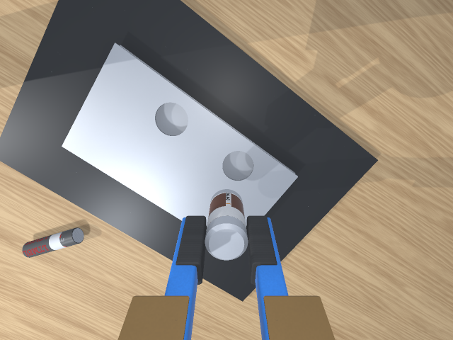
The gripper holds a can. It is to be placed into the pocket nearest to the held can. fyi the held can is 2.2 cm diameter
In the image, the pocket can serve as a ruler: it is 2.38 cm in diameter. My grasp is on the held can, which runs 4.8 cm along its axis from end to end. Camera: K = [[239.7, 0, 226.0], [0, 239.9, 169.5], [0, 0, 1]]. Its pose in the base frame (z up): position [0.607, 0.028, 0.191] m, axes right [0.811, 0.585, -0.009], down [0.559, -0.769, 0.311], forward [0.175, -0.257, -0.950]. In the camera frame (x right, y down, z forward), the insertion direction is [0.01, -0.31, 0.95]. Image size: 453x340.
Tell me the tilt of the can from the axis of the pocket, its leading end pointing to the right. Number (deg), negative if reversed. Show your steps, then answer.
Leading end at (226, 202)
30 mm back along its center line: (226, 225)
If it were straight, that would be at (226, 225)
The difference has a component of 0.5 px to the right
At about 1.75 px/mm, that's 0.5 / 1.75 = 0.3 mm
Its rear end leans asin(0.3 / 30) = 1° that way, so its leading end points to the left
Answer: -1
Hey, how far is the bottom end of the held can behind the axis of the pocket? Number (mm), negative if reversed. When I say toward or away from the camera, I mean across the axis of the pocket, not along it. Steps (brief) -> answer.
Leading end at (226, 202), pocket at (238, 166)
Gap along the axis ≈ 24.2 mm
Pushed straight in, it lands at (226, 189)
Its miss has a component of 22.6 px away from the viewer
Scale that way ≈ 1.22 px/mm
Offset = 22.6 / 1.22 = 18.5 mm
Answer: +18.5
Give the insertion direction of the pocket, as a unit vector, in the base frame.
[0.00, 0.00, -1.00]
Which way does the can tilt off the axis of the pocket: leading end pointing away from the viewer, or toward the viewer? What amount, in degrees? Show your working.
If it were straight, the can would be seen about 26° from end-on
It's seen about 26° from end-on
Its rear end leans 26 - 26 = 0°
Answer: 0 degrees
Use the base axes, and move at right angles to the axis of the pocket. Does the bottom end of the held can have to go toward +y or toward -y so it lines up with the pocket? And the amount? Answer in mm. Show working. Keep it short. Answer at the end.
Move to the right ≈ 9.4 mm, along [0.78, 0.62, 0.00]
Move away from the viewer ≈ -18.6 mm, along [0.62, -0.78, 0.00]
y: 9.4 × 0.62 + -18.6 × -0.78 = 20.3 mm
Answer: 20.3 mm +y
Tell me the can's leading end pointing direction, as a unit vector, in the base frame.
[-0.01, -0.01, -1.00]
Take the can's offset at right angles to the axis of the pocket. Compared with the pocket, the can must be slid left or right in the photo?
Right
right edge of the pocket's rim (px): (253, 165)
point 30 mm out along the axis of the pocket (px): (239, 180)
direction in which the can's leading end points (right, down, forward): [0.00, -0.31, 0.95]
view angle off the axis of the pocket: 17 degrees
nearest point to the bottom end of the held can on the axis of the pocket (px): (239, 176)
